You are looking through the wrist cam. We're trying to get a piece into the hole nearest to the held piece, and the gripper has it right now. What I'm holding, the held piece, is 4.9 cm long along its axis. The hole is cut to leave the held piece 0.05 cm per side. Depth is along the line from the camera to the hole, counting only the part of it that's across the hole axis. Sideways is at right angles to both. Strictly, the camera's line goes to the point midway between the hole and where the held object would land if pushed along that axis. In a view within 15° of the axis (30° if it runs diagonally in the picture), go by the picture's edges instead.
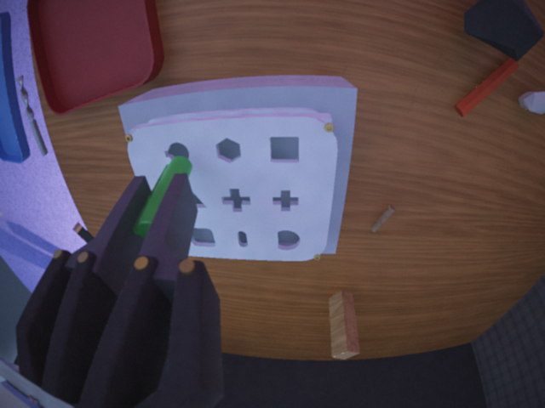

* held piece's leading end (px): x=181, y=165
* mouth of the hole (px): x=178, y=153
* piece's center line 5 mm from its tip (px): x=178, y=170
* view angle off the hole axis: 35°
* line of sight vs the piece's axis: 39°
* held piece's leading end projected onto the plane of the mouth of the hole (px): x=187, y=157
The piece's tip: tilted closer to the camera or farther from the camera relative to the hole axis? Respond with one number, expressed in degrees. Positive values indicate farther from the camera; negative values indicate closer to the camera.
-1
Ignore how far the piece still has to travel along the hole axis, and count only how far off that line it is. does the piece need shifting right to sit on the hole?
no
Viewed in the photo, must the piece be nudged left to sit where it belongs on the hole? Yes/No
Yes
